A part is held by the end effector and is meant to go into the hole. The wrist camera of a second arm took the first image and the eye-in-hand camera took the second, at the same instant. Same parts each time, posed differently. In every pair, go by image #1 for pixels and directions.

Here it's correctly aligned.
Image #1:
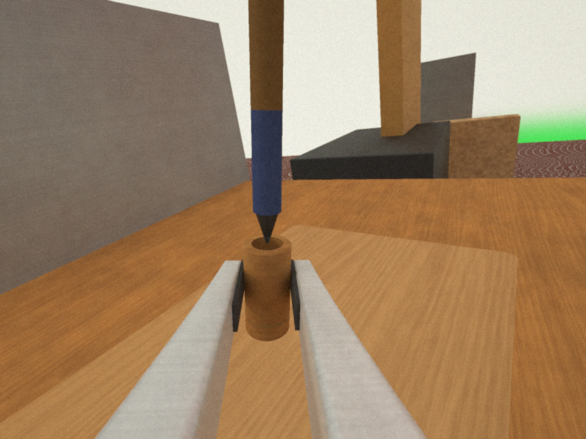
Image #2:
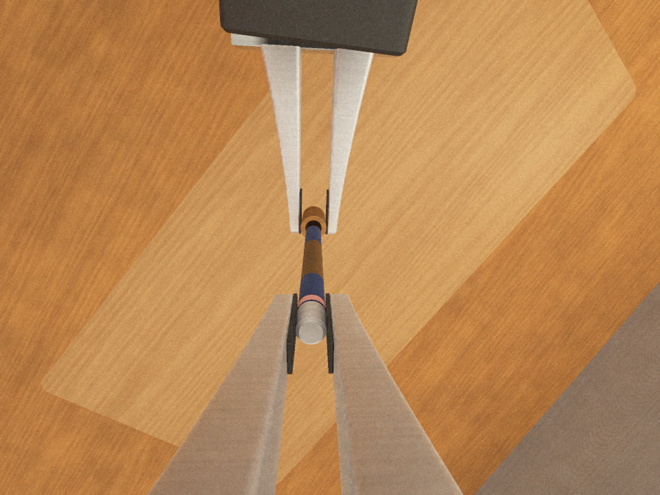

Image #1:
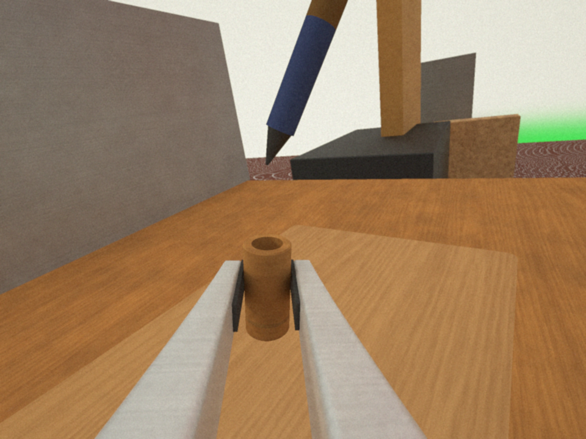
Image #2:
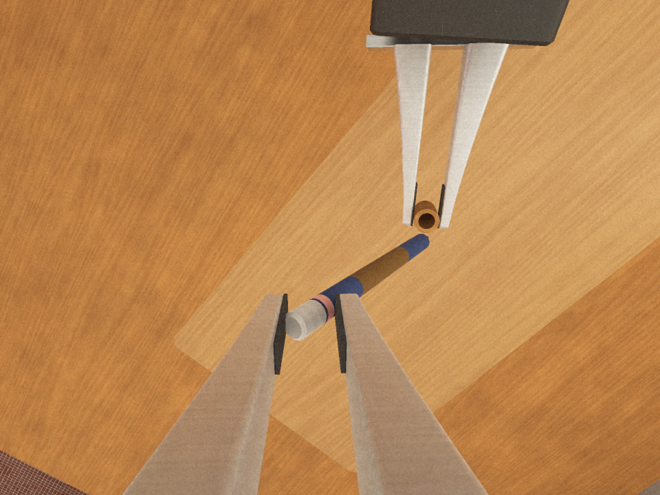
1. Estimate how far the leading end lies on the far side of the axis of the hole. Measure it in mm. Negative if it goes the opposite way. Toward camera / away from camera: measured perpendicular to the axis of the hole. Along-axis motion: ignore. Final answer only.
3.6
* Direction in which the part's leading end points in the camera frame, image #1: [-0.38, 0.88, 0.29]

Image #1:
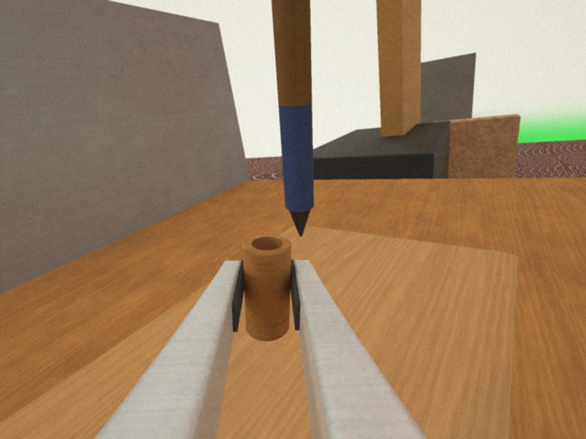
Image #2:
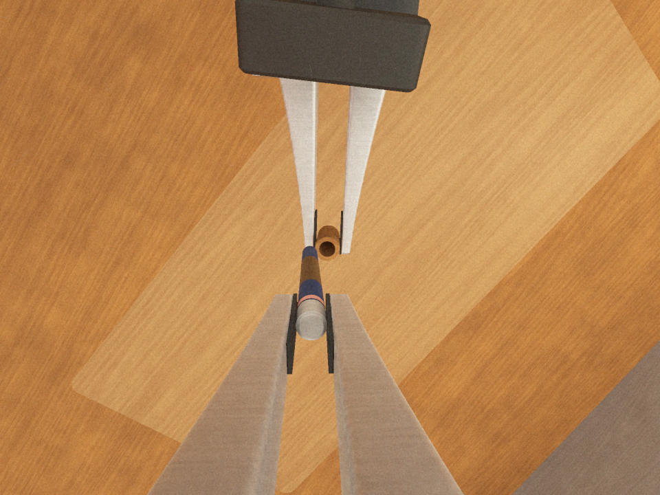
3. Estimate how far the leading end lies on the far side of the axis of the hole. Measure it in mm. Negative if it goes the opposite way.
0.7
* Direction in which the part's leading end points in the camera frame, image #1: [0.05, 0.88, 0.47]

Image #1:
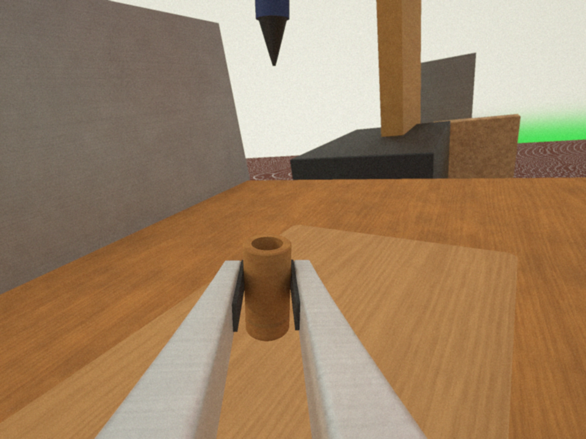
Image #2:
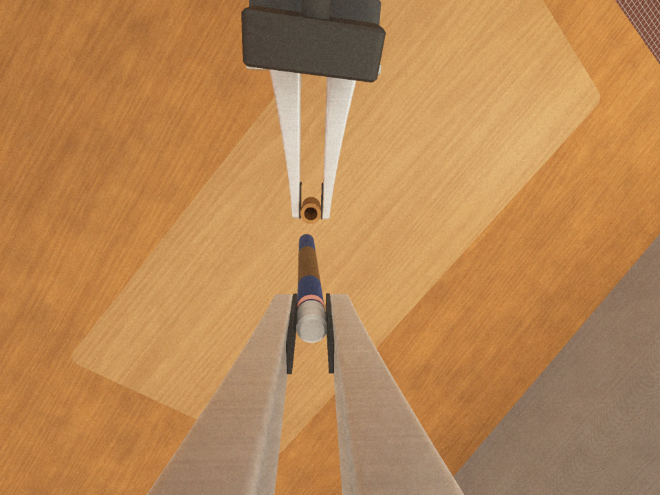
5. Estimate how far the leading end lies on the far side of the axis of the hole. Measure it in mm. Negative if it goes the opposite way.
3.8
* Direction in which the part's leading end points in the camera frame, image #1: [0.01, 0.91, 0.41]

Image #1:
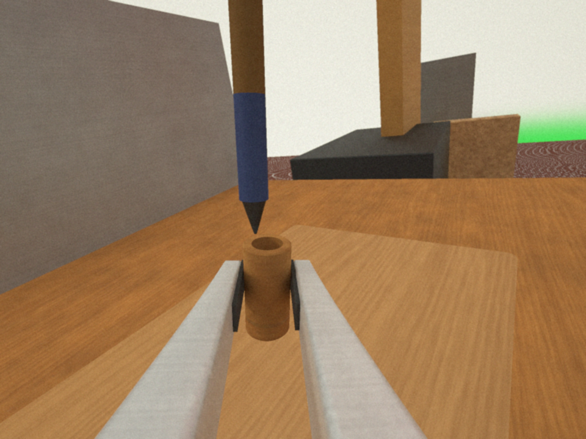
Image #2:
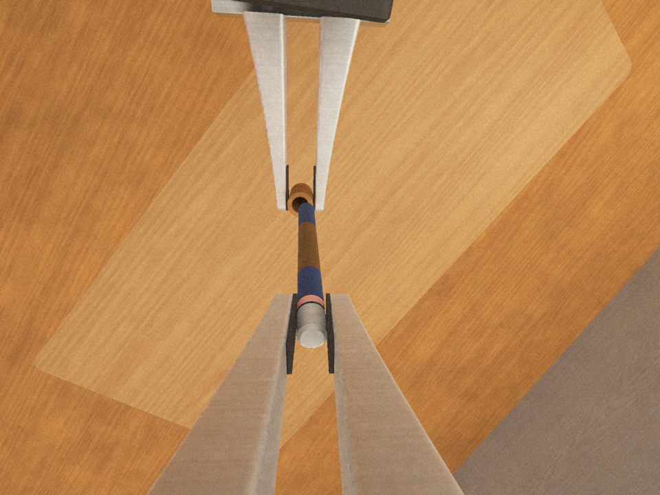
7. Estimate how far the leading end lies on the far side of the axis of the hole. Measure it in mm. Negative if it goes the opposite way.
-1.6
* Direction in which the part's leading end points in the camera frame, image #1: [0.01, 0.96, 0.27]
